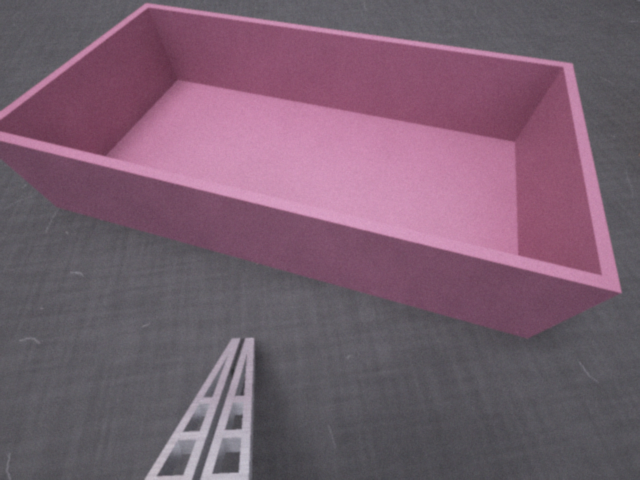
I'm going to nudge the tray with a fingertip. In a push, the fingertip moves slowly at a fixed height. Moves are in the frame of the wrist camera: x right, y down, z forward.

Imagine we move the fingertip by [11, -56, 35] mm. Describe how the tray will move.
It slides along with almost no turn.
